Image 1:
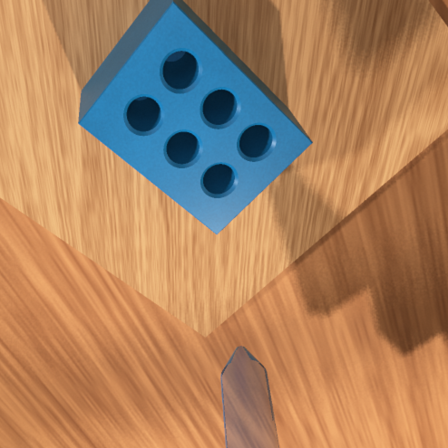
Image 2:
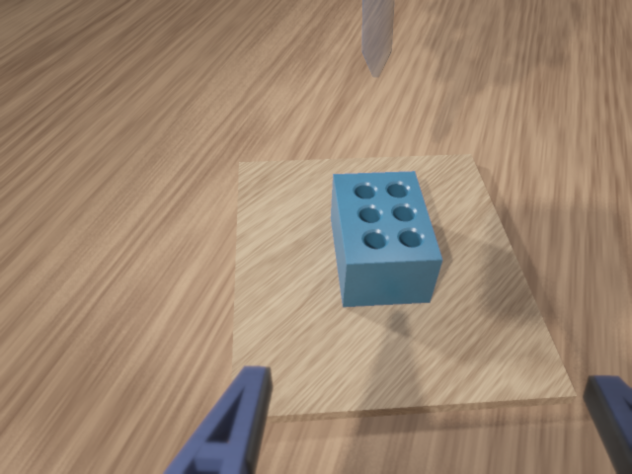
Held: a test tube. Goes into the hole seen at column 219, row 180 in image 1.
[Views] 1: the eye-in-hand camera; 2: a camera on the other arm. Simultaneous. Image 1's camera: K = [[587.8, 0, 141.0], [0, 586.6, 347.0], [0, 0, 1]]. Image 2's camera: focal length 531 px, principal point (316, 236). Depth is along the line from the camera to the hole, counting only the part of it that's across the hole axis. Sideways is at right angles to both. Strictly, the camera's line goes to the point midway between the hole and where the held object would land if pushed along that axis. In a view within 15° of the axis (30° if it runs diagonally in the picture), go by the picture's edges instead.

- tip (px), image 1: (240, 350)
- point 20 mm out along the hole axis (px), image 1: (229, 208)
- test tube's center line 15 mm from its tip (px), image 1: (246, 396)
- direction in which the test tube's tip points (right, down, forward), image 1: [0.05, -0.64, 0.77]
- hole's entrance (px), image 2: (375, 239)
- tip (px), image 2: (375, 76)
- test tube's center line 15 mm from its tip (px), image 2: (377, 32)
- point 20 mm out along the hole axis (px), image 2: (380, 207)
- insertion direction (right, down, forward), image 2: [-0.02, 0.68, 0.73]
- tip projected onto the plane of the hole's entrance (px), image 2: (358, 235)
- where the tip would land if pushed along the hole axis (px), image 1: (197, 192)
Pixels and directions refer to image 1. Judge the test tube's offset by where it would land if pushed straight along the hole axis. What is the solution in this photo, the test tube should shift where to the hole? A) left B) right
B
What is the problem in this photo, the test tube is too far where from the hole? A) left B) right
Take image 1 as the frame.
A
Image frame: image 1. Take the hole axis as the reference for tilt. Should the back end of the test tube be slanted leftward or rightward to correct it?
It should be slanted rightward.
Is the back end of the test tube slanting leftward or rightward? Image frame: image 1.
It slants leftward.
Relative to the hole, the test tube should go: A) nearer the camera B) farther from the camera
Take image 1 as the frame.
A
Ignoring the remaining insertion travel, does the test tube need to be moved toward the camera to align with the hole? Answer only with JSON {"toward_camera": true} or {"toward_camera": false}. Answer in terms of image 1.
{"toward_camera": true}
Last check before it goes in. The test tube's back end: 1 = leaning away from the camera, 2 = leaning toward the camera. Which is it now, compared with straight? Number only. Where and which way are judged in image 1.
2
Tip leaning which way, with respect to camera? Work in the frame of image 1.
Away from the camera.
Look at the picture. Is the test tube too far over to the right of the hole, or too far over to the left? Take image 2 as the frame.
left
